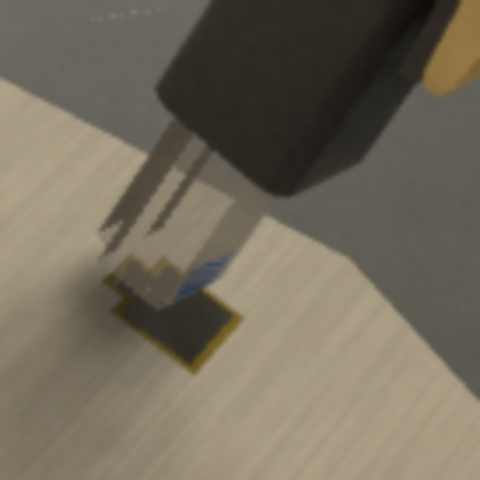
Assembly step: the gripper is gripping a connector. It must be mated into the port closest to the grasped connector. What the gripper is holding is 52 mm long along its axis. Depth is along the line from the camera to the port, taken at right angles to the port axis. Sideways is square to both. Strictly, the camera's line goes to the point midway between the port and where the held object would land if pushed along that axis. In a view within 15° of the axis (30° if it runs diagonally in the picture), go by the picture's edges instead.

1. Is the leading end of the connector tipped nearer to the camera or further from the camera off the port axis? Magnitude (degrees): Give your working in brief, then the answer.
Leading end at (158,271)
20 mm back along its center line: (289,79)
If it were straight, that would be at (295,84)
The difference has a component of 0.3 px further from the camera
At about 5.21 px/mm, that's 0.3 / 5.21 = 0.1 mm
Its tail end leans asin(0.1 / 20) = 0° that way
So: 0 deg
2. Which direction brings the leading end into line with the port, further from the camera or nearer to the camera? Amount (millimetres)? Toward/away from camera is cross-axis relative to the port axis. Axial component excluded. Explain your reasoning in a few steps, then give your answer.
Leading end at (158,271), port at (178,314)
Gap along the axis ≈ 2.0 mm
Pushed straight in, it lands at (145,289)
Its miss has a component of 1.3 px further from the camera
Scale that way ≈ 5.56 px/mm
Offset = 1.3 / 5.56 = 0.2 mm
So: nearer, 0.2 mm
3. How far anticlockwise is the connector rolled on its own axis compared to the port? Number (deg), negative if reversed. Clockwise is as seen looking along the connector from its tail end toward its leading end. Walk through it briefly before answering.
Across its leading end, its midline runs from (118,237) to (198,305)
Matched to the port, that would run from (115,240) to (201,302)
So it's rolled about 10° clockwise
So: -10
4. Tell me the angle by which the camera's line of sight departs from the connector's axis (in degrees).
64 deg
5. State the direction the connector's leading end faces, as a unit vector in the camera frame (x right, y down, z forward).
[-0.43, 0.65, 0.63]
